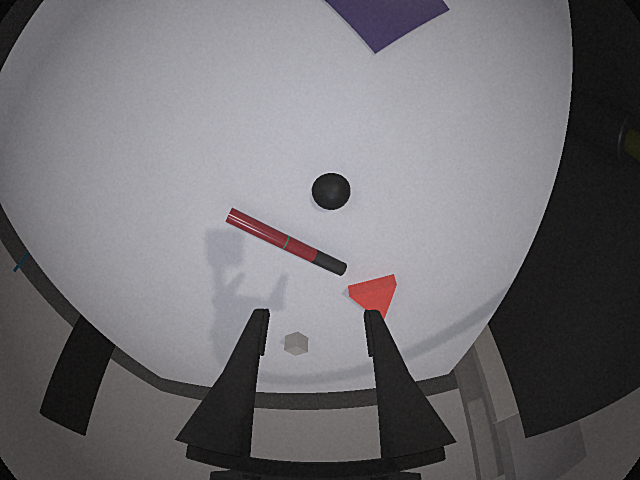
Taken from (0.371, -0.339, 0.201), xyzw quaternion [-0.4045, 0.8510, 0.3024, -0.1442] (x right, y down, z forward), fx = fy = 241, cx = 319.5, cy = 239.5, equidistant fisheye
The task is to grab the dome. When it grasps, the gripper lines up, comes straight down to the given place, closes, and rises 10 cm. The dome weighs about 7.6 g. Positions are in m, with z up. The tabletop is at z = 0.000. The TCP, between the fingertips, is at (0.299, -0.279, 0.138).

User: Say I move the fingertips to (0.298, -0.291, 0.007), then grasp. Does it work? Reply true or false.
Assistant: false
